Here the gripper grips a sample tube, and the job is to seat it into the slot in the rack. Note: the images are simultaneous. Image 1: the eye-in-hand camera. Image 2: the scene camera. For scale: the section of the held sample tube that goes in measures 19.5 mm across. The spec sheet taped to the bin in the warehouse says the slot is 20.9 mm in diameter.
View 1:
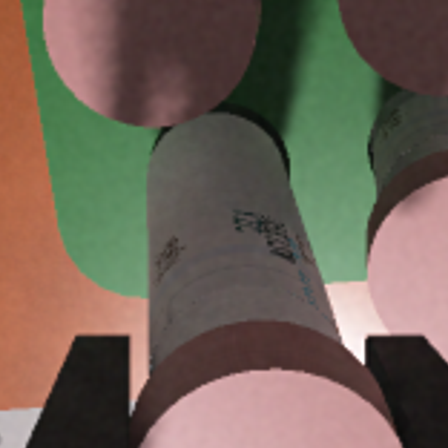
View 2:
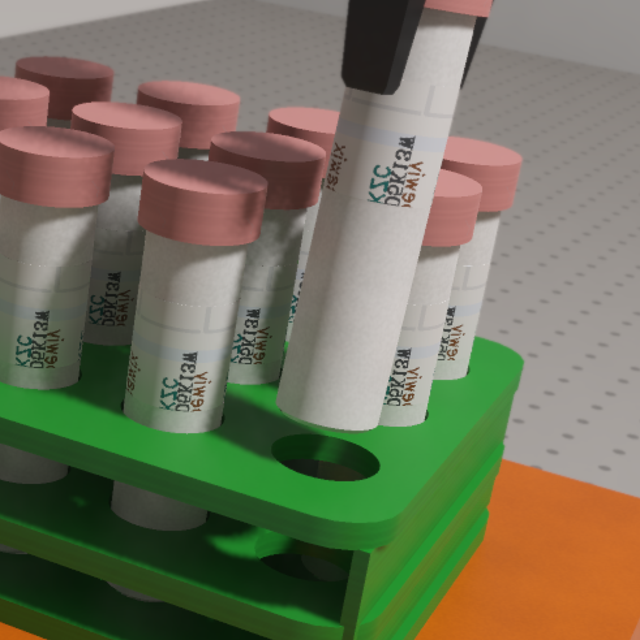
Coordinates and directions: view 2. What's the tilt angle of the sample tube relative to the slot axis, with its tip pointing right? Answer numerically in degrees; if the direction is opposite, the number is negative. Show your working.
Tip at (325, 417)
50 mm back along its center line: (385, 158)
If it were straight, that would be at (371, 161)
The difference has a component of 13.3 px right
At about 5.68 px/mm, that's 13.3 / 5.68 = 2.3 mm
Its rear end leans asin(2.3 / 50) = 3° that way, so its tip points left
Answer: -3
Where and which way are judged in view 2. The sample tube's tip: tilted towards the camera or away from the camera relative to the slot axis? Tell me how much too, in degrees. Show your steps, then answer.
If it were straight, the sample tube would be seen about 68° from end-on
It's seen about 75° from end-on
Its rear end leans 75 - 68 = 7° away from the camera, so its tip points towards the camera
Answer: towards, 7°
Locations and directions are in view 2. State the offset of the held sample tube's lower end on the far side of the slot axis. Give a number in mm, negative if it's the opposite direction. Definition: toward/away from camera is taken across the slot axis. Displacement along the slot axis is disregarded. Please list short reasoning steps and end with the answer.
View 2: tip at (325, 417), slot at (325, 457)
View 1: tip at (215, 177), slot at (219, 170)
Let g be the gap along the axis, d the offset away from view 2's camera, and s the offset to the right in view 2
s ≈ -1.3 mm
In view 2 it looks 7.4 mm out along the axis: 0.92 g + 0.4 d = 7.4
In view 1 it looks -0.3 mm across the axis (right is positive): 0.81 d + 0.59 s = -0.3
Solving: g = 7.8 mm, d = 0.6 mm
Answer: 0.6
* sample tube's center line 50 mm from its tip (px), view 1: (238, 318)
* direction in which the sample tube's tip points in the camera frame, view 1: [0.00, -0.27, 0.96]
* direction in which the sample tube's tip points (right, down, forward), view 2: [-0.17, 0.94, 0.29]
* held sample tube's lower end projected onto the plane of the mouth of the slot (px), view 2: (318, 454)
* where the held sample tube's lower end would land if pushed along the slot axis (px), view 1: (219, 161)
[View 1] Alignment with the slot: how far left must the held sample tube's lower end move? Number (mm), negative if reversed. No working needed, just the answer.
-0.3
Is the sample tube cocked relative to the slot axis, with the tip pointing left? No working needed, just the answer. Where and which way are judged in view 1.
yes
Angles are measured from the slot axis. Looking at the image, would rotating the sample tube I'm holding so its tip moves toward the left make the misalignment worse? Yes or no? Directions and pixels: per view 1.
Yes
